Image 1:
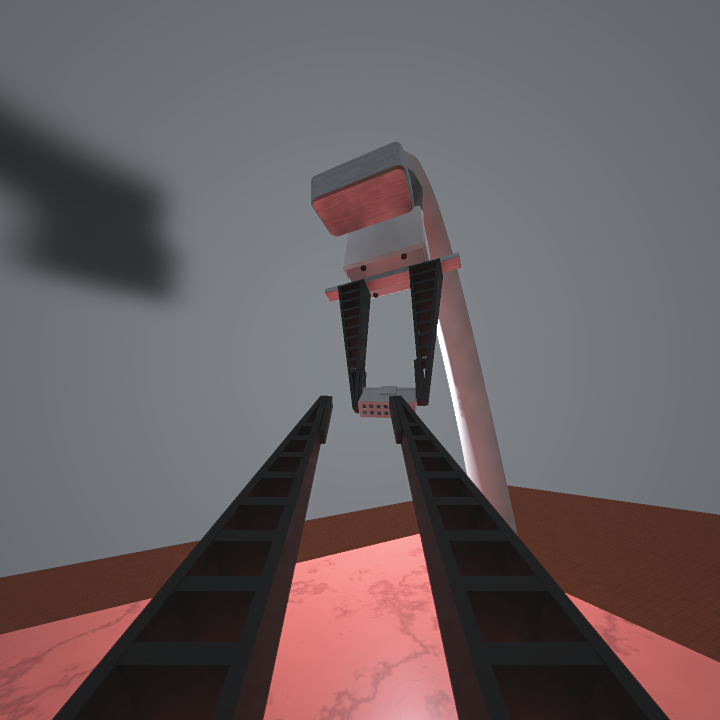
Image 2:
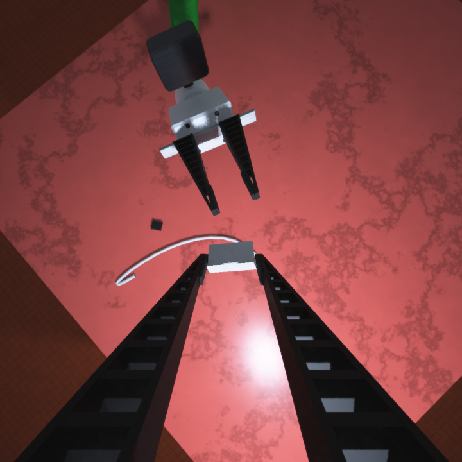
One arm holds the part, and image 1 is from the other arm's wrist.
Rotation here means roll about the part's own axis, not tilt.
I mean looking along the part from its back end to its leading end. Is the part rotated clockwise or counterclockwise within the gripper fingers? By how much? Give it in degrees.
9° counterclockwise

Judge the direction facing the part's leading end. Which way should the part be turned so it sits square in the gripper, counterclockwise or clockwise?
counterclockwise

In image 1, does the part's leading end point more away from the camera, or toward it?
toward
